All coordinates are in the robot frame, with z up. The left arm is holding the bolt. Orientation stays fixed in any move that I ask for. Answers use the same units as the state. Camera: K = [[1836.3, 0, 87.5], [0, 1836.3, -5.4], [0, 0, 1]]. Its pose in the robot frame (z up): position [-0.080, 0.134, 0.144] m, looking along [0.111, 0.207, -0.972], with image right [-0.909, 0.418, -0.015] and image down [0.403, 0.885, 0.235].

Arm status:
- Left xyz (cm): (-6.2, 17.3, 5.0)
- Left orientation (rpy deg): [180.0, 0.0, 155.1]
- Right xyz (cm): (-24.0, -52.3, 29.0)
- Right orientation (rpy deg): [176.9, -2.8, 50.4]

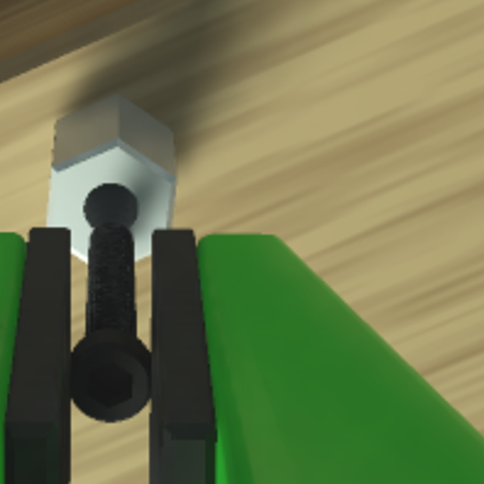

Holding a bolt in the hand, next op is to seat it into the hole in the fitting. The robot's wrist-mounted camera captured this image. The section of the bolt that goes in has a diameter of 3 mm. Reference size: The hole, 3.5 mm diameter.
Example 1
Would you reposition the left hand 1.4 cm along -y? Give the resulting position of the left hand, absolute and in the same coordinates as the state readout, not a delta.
(-6.2, 15.9, 5.0)
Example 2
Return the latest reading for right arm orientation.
[176.9, -2.8, 50.4]
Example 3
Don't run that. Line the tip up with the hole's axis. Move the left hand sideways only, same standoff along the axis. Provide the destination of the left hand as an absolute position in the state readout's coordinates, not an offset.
(-6.3, 17.1, 5.0)
